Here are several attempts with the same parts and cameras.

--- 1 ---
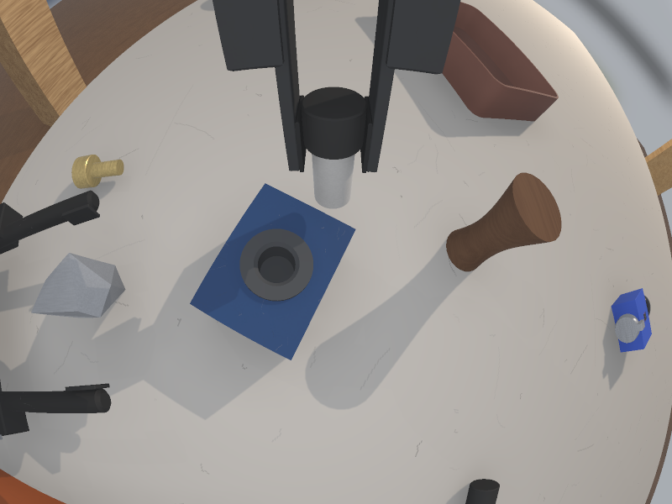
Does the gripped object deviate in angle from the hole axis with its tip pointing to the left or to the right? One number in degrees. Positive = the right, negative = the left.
11
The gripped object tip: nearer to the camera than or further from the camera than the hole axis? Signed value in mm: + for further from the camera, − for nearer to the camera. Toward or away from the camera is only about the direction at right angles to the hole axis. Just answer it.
29.5
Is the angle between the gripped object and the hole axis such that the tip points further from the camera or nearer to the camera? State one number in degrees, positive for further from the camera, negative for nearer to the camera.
-9
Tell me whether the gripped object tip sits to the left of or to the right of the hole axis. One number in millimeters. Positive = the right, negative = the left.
15.5
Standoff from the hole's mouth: 10.2 mm

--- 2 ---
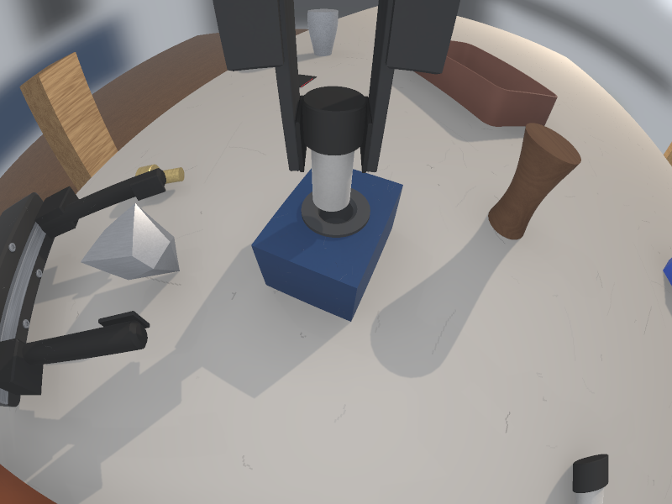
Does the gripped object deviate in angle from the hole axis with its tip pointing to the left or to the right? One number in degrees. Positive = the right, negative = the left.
-1
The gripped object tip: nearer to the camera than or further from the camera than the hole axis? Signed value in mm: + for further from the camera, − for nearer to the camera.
-2.6
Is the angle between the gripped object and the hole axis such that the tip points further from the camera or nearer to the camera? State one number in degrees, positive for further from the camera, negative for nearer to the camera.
1
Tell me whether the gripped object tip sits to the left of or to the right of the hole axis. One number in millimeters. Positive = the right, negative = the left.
-1.9
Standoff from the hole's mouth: 8.4 mm

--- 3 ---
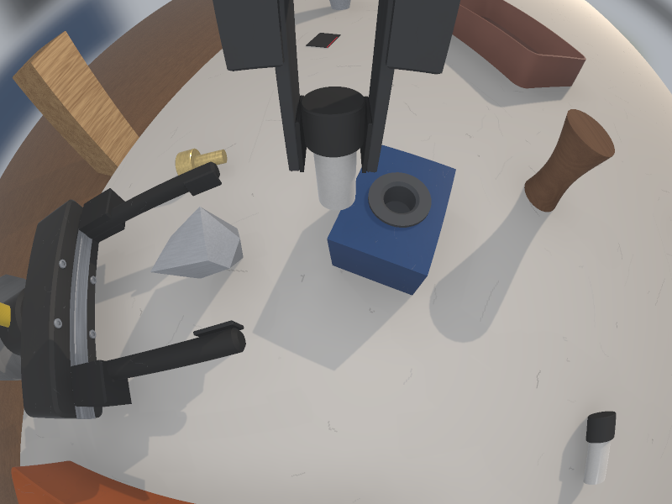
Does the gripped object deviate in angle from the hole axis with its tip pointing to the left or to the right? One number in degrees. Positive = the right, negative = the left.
0
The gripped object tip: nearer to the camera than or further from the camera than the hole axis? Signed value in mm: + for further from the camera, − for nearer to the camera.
-11.4
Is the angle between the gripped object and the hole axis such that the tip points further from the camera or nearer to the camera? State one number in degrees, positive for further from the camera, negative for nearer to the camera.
-9
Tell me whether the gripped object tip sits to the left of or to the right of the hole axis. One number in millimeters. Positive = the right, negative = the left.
-26.5
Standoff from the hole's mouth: 13.5 mm

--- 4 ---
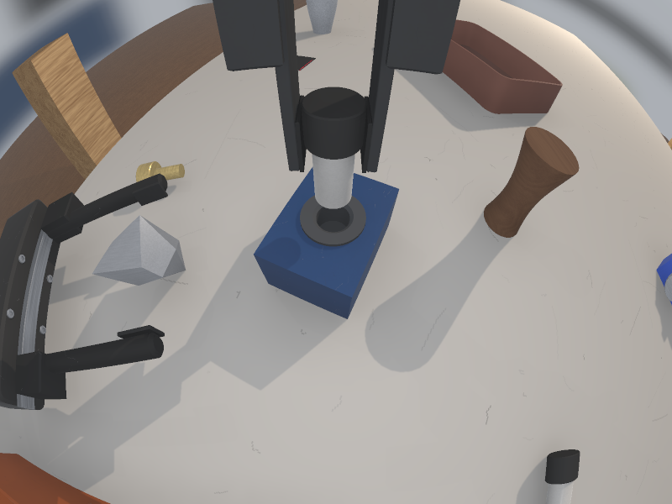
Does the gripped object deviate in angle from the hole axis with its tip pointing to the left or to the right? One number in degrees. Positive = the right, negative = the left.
0
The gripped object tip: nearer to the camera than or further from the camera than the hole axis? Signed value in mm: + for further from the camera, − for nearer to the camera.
0.1
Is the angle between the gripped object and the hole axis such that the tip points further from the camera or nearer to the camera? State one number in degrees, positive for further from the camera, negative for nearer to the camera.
0
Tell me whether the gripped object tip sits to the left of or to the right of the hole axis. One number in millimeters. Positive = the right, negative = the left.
0.0
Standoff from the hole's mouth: 14.4 mm

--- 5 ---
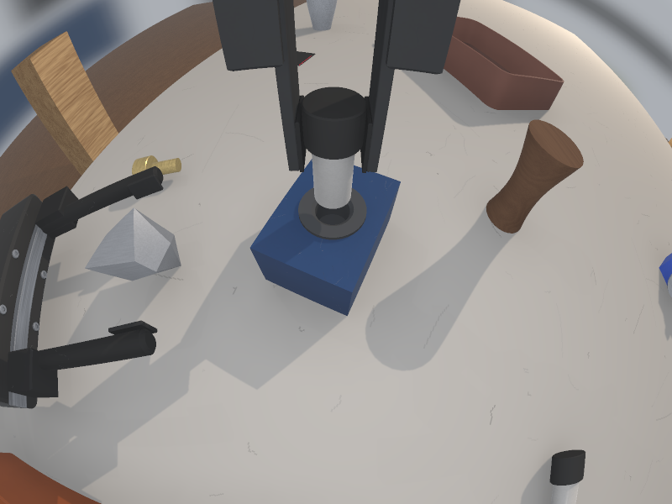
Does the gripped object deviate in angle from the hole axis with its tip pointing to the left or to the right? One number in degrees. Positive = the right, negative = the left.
0
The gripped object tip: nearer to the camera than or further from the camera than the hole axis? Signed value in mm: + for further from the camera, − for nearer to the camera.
0.0
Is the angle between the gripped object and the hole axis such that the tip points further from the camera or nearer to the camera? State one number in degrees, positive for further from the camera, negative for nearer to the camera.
0
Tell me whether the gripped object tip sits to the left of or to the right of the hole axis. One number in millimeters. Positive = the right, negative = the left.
0.0
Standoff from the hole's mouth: 9.2 mm

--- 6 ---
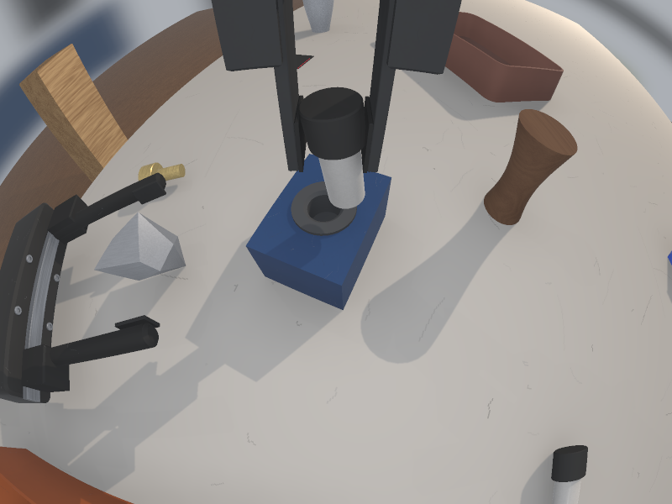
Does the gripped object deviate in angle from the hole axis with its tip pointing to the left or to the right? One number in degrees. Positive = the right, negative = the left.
6
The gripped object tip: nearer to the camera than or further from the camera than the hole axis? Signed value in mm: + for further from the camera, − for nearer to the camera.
-4.3
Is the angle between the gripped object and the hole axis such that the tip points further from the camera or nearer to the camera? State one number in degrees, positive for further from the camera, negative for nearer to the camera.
0
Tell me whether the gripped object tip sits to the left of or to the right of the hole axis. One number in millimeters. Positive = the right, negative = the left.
9.9
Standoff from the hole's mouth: 12.0 mm
